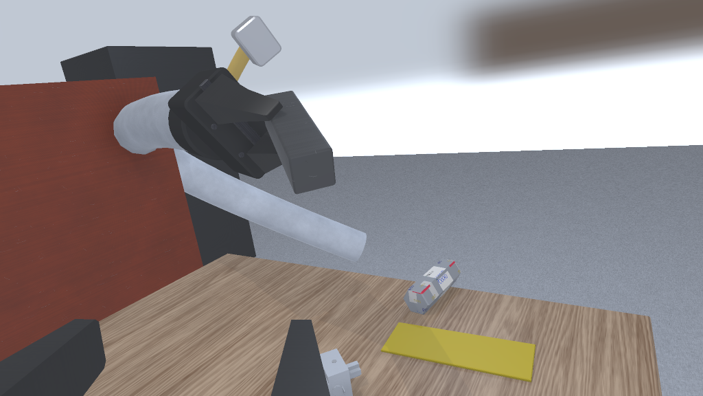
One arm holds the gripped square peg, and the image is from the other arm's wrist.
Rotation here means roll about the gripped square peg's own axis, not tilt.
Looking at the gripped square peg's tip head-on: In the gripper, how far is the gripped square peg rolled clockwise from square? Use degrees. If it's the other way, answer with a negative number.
28

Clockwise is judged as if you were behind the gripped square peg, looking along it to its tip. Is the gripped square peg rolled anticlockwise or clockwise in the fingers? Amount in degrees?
28 deg anticlockwise

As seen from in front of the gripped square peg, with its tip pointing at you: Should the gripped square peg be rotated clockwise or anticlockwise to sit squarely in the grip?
Anticlockwise

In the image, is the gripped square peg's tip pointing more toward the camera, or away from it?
Toward

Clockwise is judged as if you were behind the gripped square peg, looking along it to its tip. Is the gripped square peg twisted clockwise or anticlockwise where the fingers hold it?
Anticlockwise
